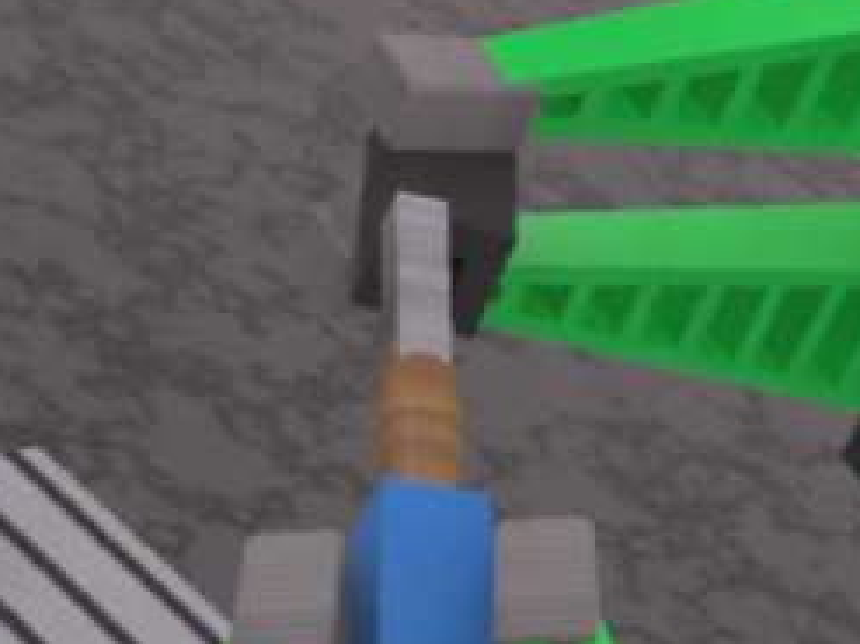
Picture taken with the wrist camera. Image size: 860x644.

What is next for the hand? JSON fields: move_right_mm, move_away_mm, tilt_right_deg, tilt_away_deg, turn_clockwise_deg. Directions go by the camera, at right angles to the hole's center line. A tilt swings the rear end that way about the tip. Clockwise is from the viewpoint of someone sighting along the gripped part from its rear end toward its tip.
{"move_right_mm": 2.1, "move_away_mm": 7.7, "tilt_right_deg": -3, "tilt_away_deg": -18, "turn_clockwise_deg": 1}

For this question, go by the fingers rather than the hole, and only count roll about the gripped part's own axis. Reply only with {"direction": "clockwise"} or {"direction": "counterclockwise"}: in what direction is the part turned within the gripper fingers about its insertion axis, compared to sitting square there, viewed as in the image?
{"direction": "clockwise"}
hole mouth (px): (433, 272)
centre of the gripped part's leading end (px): (413, 212)
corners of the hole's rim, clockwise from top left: (418, 243), (467, 259), (449, 300), (399, 284)
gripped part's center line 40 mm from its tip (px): (421, 615)
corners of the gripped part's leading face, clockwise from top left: (397, 191), (446, 201), (429, 233), (380, 223)
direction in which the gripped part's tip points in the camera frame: [-0.07, -0.76, 0.64]
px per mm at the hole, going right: 11.2
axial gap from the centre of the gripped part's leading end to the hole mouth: 2.4 mm
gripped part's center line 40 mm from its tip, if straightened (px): (395, 506)
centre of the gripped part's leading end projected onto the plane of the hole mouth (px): (414, 198)
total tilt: 18°
